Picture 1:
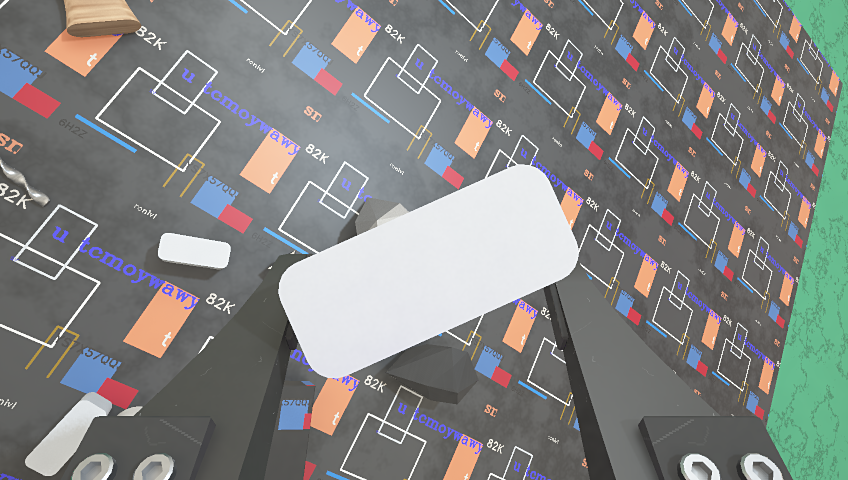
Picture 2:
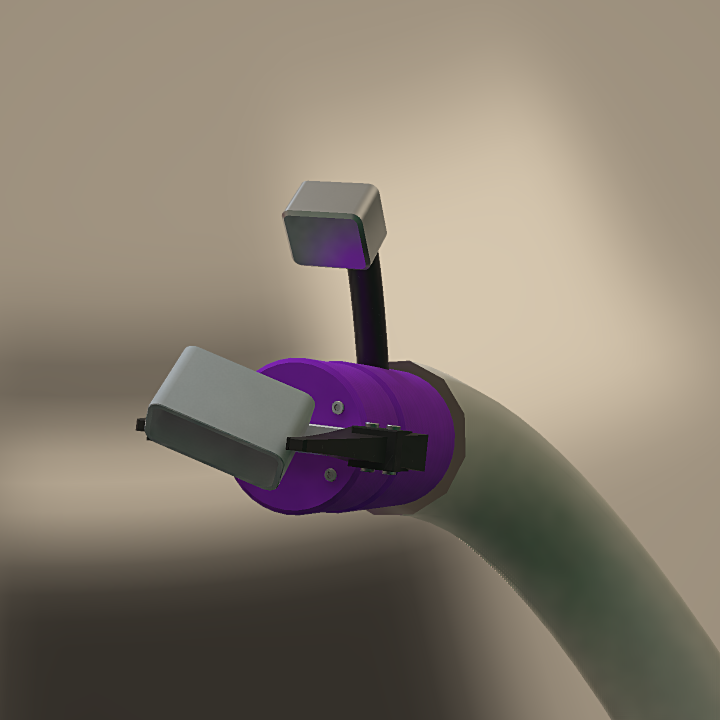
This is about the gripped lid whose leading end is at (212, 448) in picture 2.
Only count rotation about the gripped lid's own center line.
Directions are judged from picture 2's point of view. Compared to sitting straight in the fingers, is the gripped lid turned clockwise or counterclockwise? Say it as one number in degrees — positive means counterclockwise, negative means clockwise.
-24
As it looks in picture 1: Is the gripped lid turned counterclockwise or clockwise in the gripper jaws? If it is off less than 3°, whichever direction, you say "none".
counterclockwise
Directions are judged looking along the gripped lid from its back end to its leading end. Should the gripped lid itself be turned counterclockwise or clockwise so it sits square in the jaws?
clockwise
